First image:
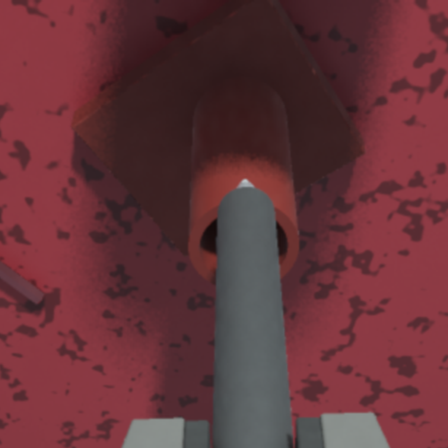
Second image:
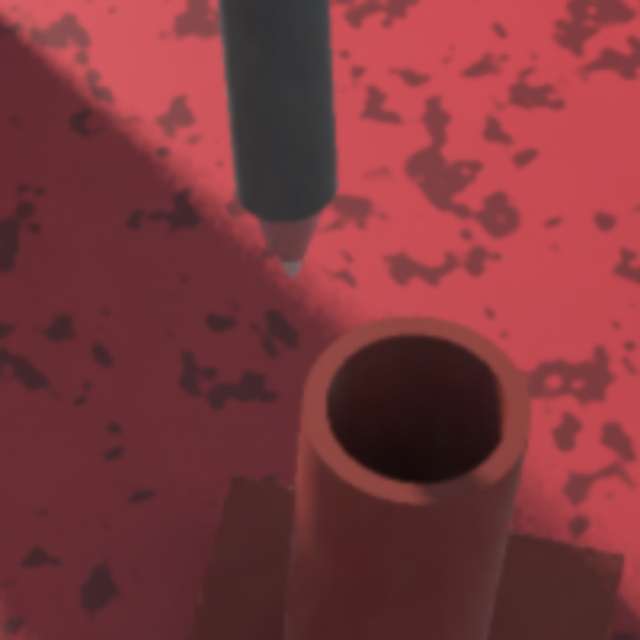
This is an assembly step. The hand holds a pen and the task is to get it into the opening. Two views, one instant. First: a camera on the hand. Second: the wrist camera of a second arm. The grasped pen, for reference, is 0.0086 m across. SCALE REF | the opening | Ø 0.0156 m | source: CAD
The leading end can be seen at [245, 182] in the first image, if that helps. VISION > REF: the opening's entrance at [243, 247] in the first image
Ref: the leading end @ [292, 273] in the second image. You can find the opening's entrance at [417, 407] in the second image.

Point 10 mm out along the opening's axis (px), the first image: [244, 283]
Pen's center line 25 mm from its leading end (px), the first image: [247, 261]
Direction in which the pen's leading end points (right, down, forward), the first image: [0.03, -0.66, 0.75]
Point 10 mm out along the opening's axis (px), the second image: [427, 337]
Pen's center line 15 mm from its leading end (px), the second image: [284, 147]
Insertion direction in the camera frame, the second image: [0.00, 0.49, 0.87]
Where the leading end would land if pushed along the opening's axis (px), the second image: [291, 300]
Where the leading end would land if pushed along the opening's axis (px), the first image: [244, 169]

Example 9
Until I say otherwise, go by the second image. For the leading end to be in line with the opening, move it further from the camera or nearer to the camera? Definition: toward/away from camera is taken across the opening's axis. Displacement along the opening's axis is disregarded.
Nearer

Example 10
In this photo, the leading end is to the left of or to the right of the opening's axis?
Left

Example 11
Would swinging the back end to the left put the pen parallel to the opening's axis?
No

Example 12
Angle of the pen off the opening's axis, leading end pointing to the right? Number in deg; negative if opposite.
+6

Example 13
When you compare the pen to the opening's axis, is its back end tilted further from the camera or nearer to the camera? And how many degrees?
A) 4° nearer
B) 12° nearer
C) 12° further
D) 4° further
D

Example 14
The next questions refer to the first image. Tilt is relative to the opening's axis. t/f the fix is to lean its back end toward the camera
false

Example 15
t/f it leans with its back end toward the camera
true
